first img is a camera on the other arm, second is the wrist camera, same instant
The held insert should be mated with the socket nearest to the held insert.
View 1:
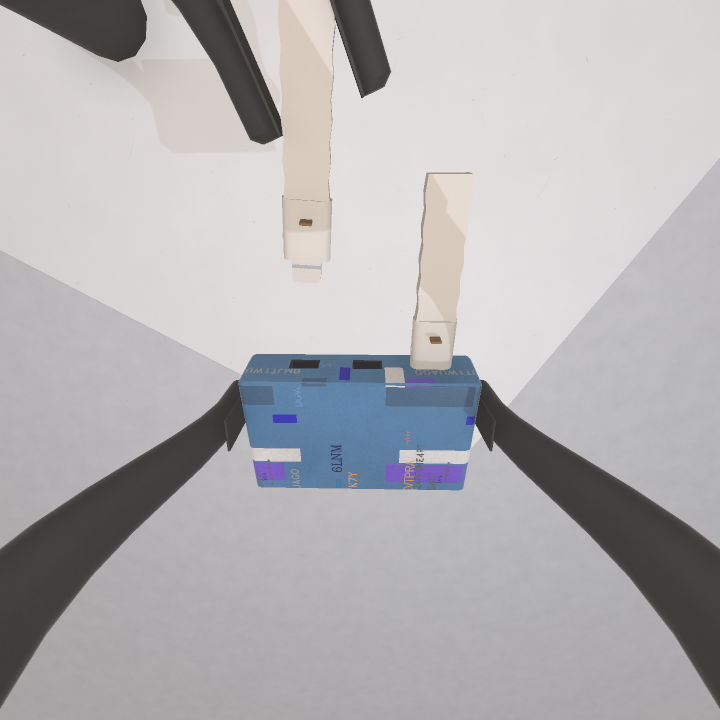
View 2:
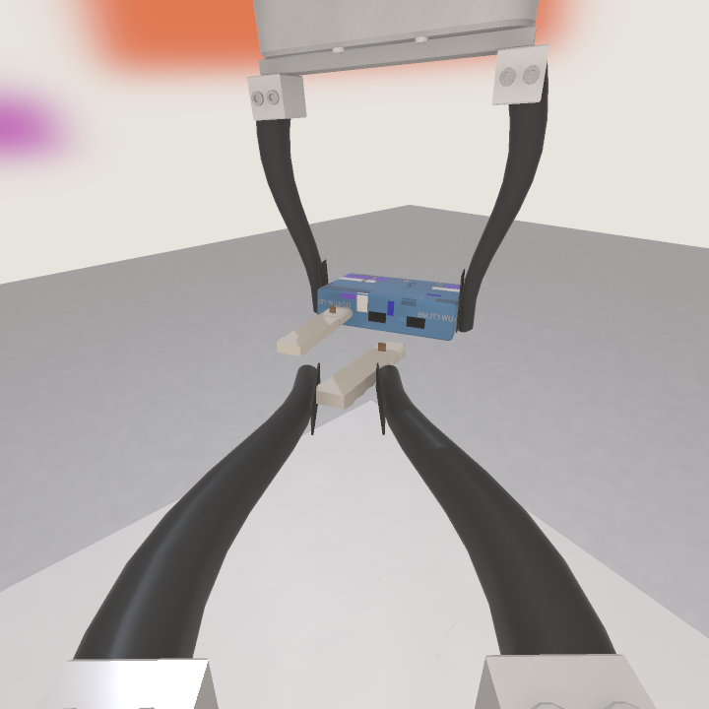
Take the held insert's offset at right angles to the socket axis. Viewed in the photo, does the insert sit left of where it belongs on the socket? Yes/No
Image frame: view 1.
No

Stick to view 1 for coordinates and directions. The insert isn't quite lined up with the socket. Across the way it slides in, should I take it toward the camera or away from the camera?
toward

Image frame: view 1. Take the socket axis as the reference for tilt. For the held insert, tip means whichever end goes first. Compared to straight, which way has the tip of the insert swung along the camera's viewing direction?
Away from the camera

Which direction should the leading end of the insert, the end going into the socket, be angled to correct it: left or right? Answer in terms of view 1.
right

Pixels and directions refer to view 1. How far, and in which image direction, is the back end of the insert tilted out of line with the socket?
4° to the right

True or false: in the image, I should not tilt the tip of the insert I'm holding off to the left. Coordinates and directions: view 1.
True
